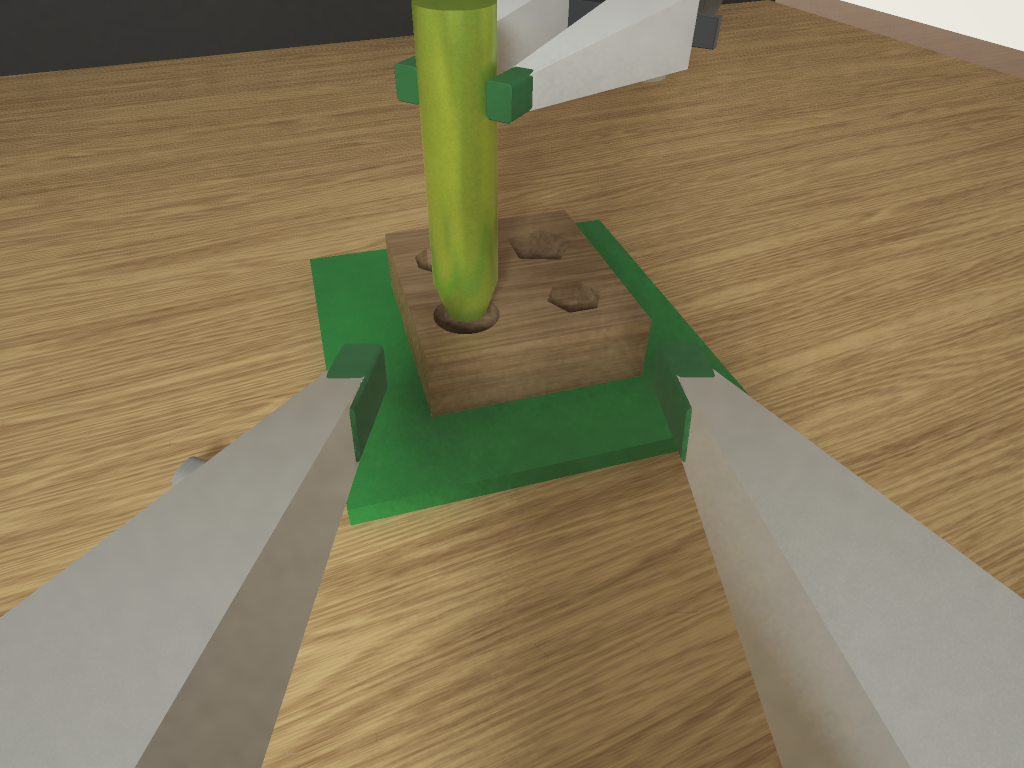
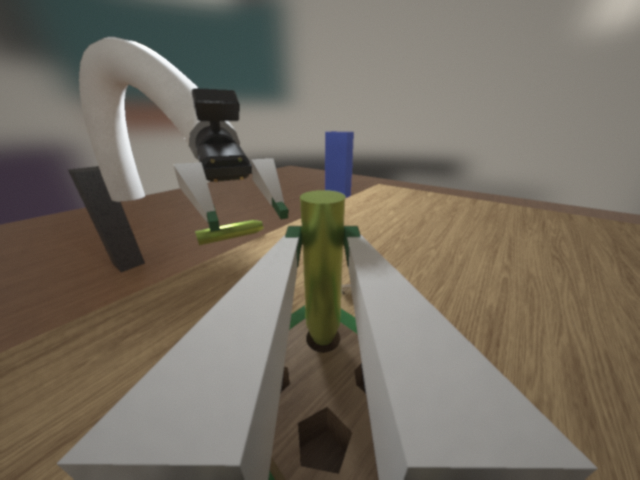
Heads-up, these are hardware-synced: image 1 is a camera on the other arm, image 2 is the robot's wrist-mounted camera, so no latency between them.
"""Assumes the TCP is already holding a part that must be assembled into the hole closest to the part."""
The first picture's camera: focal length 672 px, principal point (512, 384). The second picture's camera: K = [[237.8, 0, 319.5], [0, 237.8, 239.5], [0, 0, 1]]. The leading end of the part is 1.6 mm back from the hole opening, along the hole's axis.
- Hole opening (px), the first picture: (466, 314)
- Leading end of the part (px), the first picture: (466, 310)
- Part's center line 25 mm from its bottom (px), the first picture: (464, 256)
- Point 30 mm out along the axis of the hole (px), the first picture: (463, 249)
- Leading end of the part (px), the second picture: (323, 336)
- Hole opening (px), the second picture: (323, 337)
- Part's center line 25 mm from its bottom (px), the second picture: (323, 312)
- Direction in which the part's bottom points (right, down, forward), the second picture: [0.01, 0.89, 0.45]
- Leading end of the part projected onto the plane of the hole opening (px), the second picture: (323, 338)
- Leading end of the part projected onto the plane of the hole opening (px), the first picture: (467, 314)

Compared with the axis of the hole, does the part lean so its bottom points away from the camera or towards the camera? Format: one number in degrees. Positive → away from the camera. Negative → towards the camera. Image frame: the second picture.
0.0

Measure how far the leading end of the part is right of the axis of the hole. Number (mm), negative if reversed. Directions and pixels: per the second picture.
0.0
